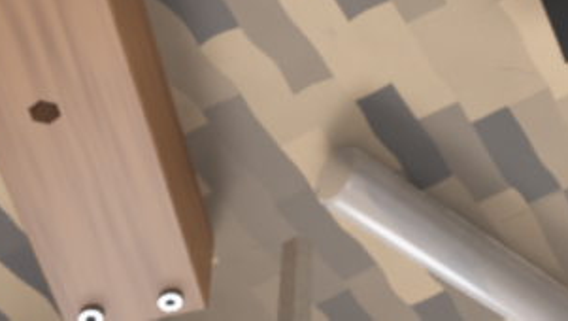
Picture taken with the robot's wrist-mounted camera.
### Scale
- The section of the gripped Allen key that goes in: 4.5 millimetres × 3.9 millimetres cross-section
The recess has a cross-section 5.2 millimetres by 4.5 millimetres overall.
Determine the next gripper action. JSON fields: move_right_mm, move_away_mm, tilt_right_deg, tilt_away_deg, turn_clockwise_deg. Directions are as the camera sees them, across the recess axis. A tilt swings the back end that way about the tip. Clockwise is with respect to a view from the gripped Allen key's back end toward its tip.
{"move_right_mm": -37.7, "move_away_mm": 11.0, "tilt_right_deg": 4, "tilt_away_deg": 9, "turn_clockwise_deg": -9}
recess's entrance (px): [44, 112]
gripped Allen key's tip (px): [297, 248]
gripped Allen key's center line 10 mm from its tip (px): [294, 310]
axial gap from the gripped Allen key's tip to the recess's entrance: 32 mm
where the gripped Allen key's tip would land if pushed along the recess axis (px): [296, 80]
